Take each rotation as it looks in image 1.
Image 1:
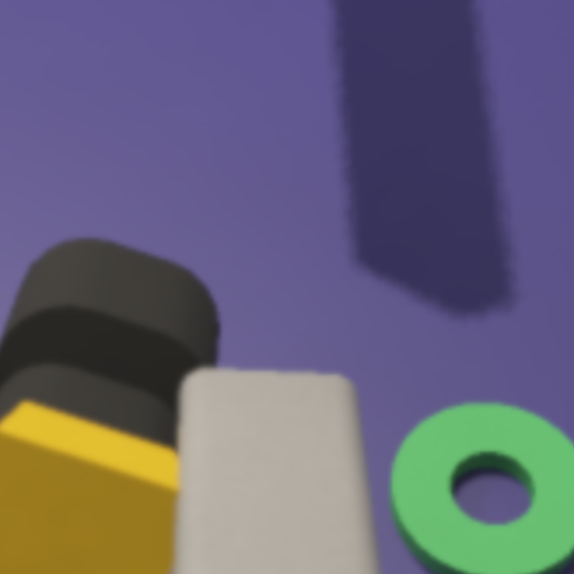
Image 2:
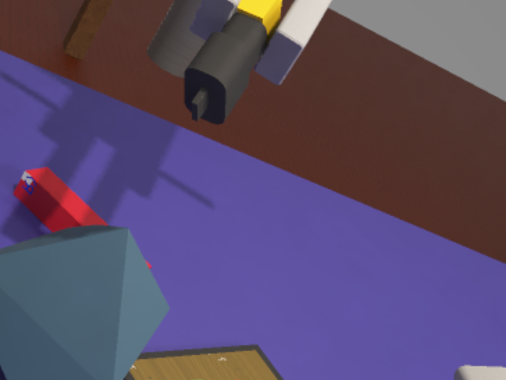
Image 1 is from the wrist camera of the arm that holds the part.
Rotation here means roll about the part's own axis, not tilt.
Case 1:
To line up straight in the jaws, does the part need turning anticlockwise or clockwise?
Anticlockwise
